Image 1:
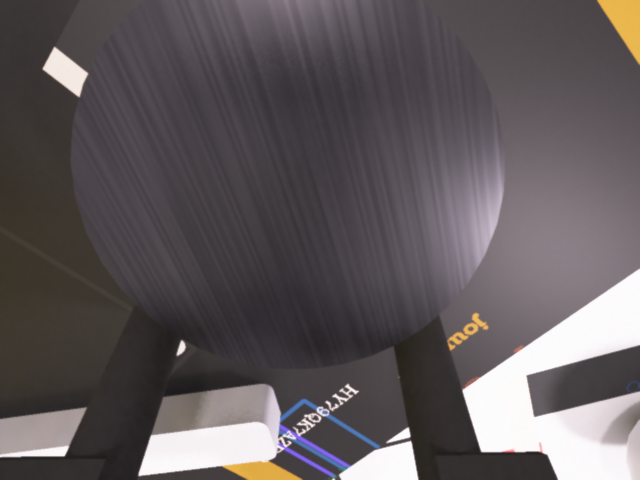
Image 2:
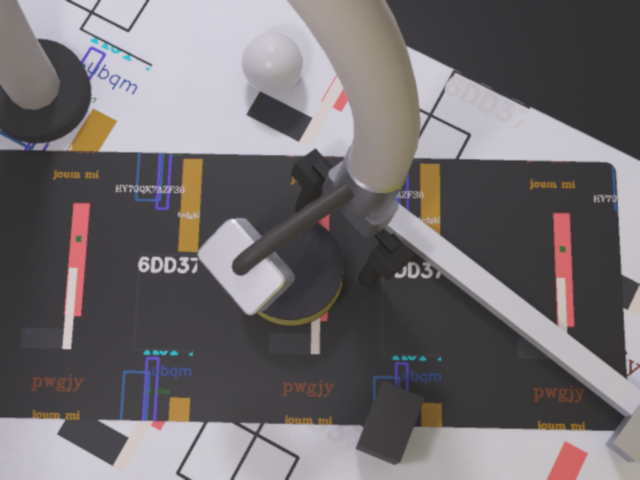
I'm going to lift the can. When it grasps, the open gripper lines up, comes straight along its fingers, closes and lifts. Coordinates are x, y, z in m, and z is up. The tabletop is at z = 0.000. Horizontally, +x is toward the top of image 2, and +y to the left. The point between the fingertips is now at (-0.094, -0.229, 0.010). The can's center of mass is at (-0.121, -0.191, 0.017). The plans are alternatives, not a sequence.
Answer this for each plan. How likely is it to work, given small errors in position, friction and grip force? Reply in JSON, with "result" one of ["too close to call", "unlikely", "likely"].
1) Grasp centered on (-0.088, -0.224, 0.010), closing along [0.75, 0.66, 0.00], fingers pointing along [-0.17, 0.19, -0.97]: {"result": "unlikely"}
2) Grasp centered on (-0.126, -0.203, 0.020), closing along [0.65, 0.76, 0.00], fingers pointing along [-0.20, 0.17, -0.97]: {"result": "unlikely"}
